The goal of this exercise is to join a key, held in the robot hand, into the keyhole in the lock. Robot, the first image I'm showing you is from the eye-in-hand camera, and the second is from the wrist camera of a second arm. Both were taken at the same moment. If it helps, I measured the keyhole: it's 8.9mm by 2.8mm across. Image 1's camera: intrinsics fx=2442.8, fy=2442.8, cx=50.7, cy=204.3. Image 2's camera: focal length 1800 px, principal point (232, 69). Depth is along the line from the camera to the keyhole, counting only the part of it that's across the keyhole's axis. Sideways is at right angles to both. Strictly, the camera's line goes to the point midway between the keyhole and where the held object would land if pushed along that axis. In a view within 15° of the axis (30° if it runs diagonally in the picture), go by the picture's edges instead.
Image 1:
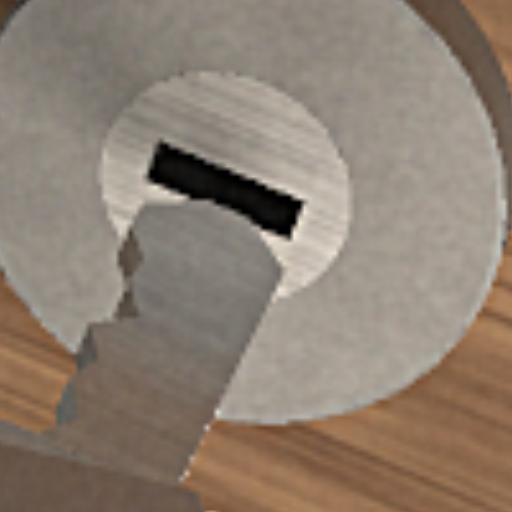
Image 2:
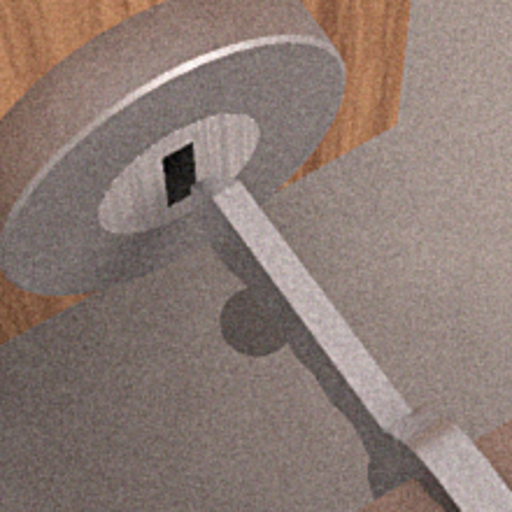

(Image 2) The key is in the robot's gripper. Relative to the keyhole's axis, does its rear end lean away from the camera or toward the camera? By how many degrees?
away, 1°

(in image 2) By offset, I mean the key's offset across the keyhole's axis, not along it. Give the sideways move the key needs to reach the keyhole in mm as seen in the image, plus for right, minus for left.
-1.1 mm

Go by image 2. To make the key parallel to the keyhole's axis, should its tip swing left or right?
right
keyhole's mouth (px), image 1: (224, 190)
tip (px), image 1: (221, 226)
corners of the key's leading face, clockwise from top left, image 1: (207, 199), (249, 219), (234, 253), (193, 233)
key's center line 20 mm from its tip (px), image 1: (108, 428)
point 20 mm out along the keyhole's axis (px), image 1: (122, 371)
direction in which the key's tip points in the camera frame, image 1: [0.33, -0.49, 0.80]
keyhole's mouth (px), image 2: (180, 174)
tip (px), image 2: (203, 185)
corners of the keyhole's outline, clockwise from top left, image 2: (161, 157), (192, 140), (197, 191), (167, 207)
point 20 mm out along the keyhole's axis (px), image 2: (314, 381)
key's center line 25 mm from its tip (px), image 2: (393, 443)
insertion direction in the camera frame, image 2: [-0.51, -0.74, 0.43]
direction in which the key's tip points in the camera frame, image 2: [-0.56, -0.72, 0.41]
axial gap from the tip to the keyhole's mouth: 2.1 mm
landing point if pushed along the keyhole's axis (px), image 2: (190, 165)
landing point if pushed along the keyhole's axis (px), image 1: (230, 209)

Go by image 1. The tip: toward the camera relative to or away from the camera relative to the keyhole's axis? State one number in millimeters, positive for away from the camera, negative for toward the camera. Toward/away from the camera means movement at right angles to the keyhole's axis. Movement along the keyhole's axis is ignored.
0.9

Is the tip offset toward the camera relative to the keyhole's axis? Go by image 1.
no
